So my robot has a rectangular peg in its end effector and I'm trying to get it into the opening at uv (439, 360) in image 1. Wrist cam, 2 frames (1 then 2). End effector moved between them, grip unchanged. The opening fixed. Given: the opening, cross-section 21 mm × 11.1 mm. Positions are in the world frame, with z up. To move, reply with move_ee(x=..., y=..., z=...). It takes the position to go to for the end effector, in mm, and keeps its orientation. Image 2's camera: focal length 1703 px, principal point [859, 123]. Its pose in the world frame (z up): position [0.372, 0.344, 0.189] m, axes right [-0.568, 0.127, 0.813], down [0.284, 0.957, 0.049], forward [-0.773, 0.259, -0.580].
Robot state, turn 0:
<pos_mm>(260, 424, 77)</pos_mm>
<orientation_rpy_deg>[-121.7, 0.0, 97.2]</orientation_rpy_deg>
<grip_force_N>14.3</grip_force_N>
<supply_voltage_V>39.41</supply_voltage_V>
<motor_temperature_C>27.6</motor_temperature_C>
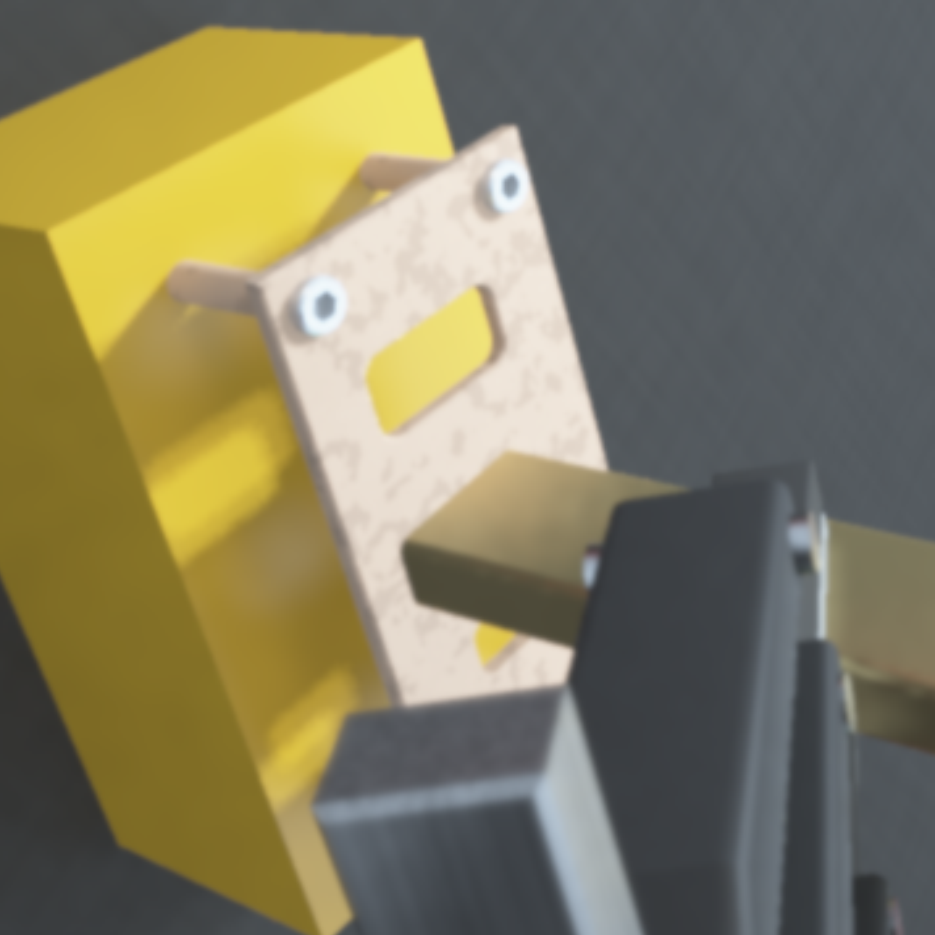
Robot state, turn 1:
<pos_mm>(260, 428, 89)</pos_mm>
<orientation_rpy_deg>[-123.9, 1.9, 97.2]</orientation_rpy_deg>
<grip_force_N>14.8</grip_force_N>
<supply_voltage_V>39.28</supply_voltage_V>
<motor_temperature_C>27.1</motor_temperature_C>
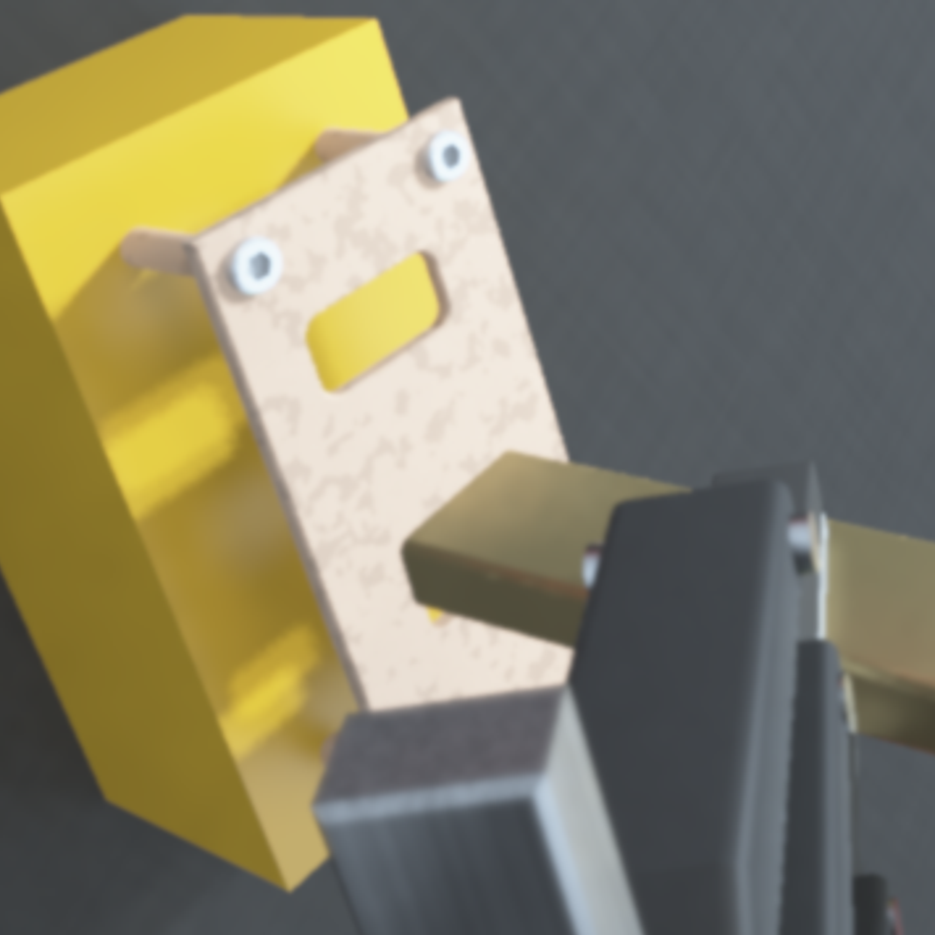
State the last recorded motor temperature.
27.1 C
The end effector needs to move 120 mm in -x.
move_ee(x=140, y=428, z=89)
